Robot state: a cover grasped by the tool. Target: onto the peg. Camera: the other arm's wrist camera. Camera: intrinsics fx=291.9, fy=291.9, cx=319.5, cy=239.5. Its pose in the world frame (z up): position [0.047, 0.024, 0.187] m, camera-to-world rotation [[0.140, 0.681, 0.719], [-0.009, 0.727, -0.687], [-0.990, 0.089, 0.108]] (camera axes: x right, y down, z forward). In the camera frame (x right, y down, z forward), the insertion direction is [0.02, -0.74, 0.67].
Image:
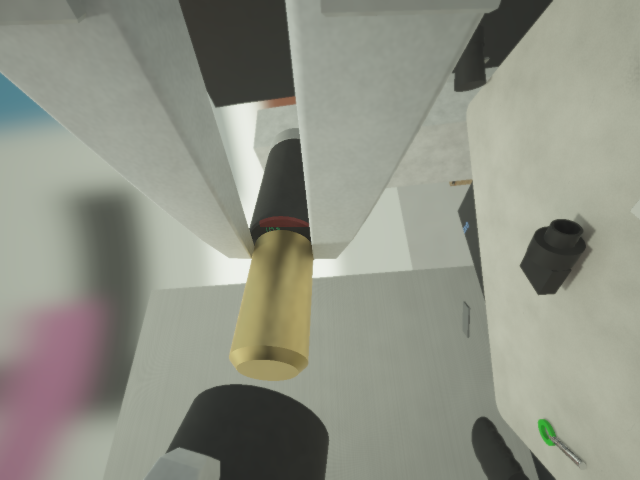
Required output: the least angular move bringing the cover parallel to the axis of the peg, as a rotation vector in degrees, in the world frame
[-5, 0, -18]

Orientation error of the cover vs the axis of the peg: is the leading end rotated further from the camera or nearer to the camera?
further

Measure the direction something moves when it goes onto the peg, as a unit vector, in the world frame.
[-0.02, -1.00, -0.02]

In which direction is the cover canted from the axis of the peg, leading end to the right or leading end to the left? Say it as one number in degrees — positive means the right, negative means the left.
10
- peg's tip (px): (267, 371)
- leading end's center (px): (259, 427)
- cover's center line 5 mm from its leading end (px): (250, 457)
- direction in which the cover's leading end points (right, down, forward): [0.14, -0.50, 0.86]
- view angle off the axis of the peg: 72 deg

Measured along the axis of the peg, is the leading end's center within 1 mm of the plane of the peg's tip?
no
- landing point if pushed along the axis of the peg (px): (267, 371)
